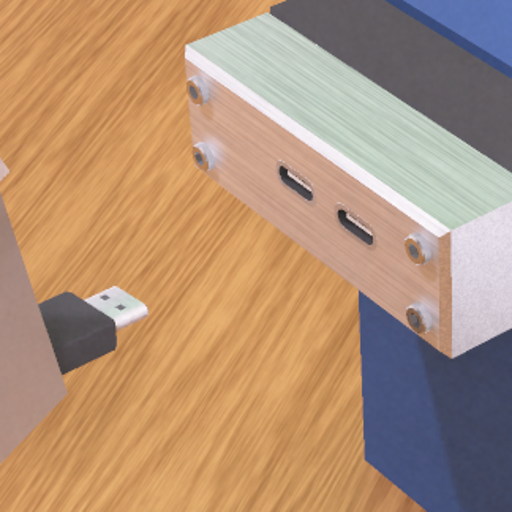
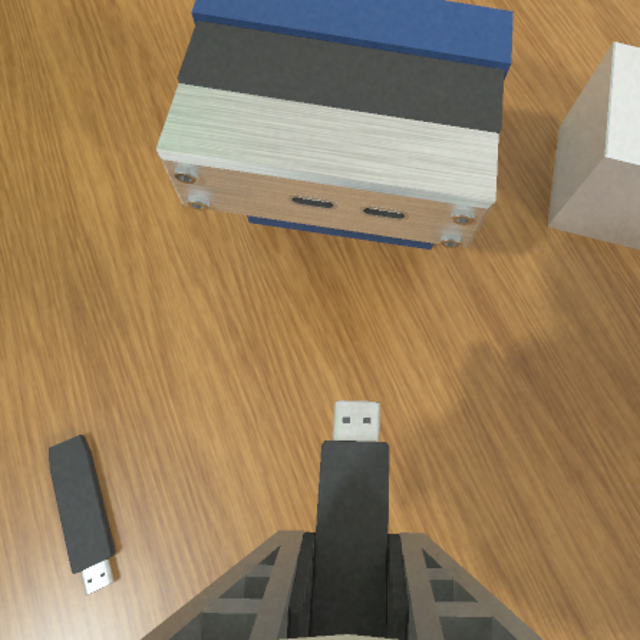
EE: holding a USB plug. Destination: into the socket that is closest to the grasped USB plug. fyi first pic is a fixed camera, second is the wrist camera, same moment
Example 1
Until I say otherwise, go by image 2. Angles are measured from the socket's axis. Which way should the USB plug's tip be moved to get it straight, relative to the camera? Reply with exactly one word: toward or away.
toward

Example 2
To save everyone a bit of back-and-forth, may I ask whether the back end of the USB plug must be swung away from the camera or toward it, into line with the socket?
Away

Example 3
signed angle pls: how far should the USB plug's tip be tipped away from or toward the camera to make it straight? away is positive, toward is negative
-4°

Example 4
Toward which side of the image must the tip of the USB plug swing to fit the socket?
Right

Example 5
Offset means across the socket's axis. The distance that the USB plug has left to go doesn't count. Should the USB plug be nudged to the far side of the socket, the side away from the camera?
Yes
